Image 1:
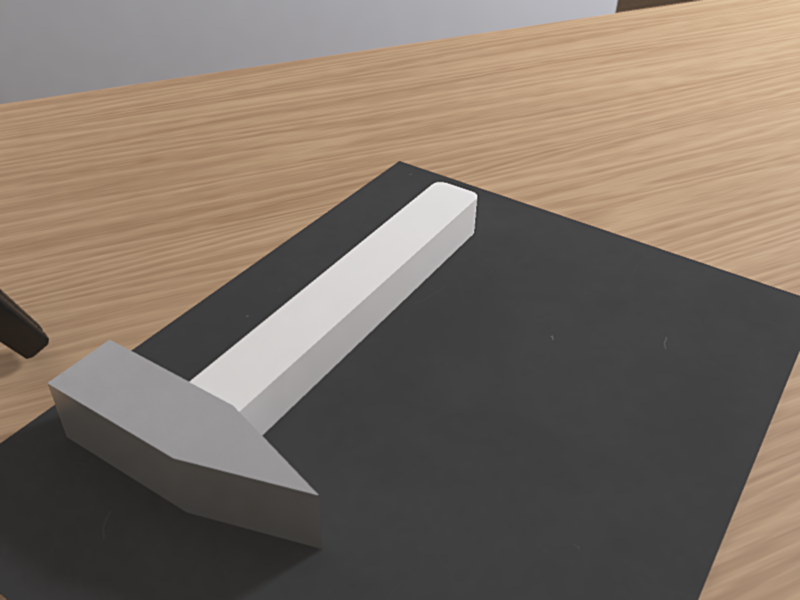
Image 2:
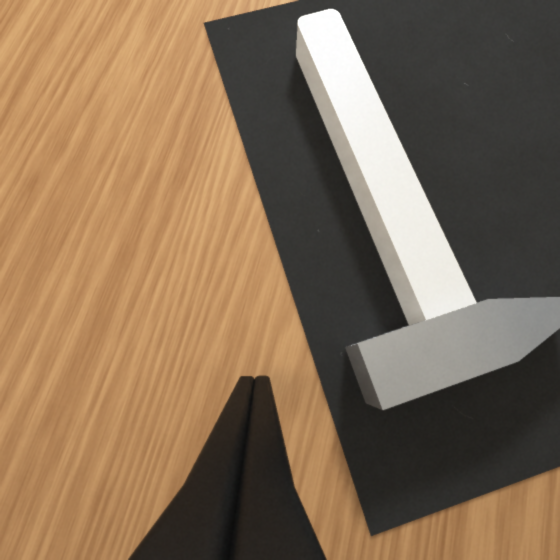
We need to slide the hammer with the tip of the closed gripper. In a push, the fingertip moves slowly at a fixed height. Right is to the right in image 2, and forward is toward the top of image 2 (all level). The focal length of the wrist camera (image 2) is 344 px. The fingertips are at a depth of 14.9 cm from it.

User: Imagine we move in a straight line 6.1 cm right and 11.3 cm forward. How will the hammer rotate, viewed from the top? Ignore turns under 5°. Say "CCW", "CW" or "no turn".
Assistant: CW

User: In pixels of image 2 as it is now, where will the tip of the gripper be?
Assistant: [377, 155]

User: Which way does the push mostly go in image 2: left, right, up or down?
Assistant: up

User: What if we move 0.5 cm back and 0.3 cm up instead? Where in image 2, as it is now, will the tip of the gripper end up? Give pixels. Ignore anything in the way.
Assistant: [254, 399]
